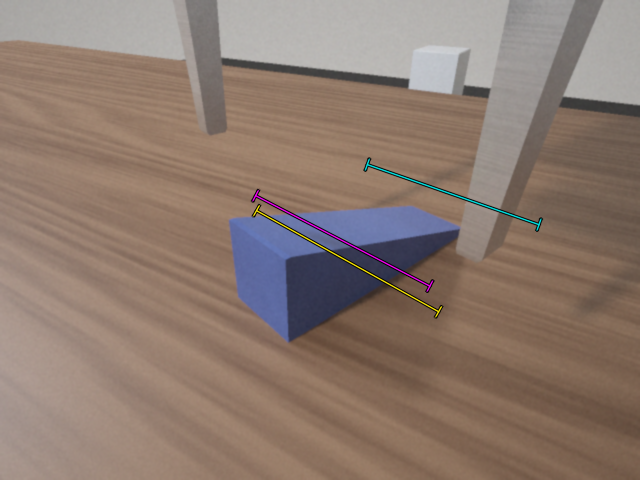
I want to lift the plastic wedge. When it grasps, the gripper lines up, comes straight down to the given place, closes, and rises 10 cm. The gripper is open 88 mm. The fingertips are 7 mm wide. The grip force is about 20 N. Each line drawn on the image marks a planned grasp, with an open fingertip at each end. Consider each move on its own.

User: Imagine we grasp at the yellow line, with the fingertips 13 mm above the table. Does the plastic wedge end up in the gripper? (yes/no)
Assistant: yes

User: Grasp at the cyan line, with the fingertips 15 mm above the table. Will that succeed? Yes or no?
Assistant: No
